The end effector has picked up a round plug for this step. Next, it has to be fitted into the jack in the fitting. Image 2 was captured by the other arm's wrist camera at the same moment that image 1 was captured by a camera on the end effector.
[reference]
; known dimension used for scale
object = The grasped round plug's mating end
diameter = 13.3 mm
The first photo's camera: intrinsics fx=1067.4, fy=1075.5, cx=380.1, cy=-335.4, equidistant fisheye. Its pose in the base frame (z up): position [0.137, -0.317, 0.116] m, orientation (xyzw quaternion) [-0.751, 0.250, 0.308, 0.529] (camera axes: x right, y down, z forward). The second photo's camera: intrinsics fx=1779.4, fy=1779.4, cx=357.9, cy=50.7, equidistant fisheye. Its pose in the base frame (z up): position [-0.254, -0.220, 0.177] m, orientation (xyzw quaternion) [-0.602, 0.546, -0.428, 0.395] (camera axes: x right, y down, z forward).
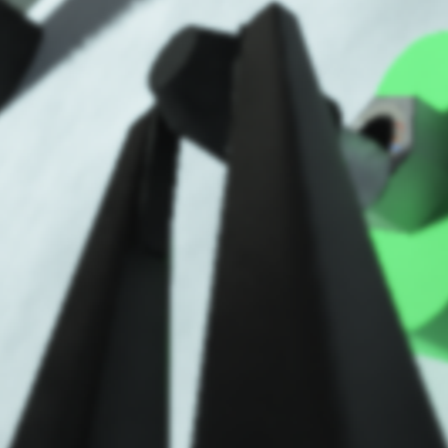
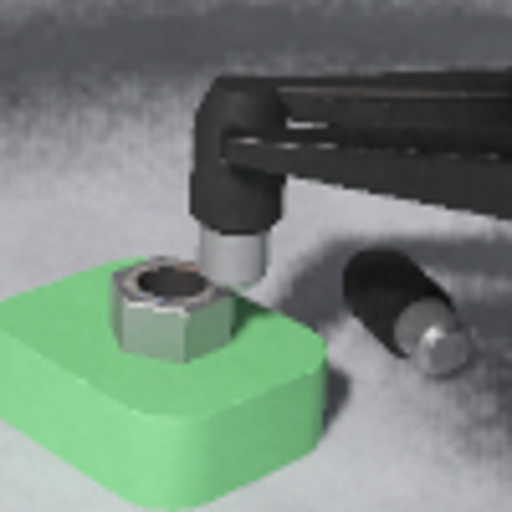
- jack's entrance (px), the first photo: [368, 148]
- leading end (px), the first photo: [368, 189]
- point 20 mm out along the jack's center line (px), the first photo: [275, 88]
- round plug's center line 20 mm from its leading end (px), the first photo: [272, 127]
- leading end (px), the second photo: [231, 280]
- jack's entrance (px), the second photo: [171, 282]
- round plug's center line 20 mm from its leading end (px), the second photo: [237, 182]
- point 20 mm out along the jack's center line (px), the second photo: [176, 186]
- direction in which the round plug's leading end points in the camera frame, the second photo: [-0.08, 0.95, 0.29]
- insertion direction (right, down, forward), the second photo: [-0.08, 0.94, 0.32]
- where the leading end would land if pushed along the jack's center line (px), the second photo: [231, 286]
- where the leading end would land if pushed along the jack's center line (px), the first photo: [375, 193]

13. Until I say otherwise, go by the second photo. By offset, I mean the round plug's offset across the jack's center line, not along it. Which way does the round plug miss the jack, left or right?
right

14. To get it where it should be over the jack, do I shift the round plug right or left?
left

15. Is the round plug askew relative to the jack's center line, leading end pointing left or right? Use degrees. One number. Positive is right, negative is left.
0
